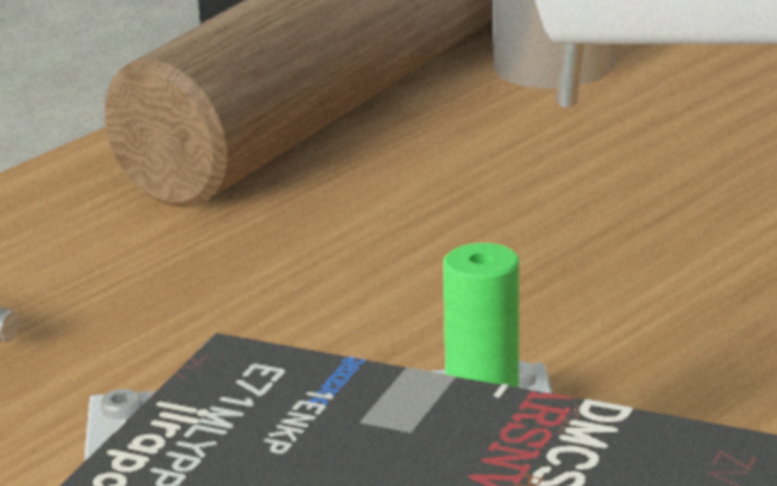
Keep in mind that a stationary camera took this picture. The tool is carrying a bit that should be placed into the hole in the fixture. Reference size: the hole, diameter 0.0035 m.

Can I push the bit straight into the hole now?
No. Swing the bit's tail end 3 degrees left and 21 degrees to the far side, pivoting on its leading end. Move the bit 12 mm left and 27 mm to the near side. Then slide it straight in.
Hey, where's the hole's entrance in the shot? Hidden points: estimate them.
[481, 258]
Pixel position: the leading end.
[566, 101]
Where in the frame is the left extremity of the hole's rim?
[468, 258]
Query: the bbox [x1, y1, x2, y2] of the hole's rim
[468, 252, 493, 264]
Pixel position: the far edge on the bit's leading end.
[566, 93]
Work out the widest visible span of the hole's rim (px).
25 px
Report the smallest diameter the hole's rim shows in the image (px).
11 px
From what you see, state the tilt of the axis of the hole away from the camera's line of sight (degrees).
63 degrees
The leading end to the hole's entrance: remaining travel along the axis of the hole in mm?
12 mm
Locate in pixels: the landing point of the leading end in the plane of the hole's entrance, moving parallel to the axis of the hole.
[565, 175]
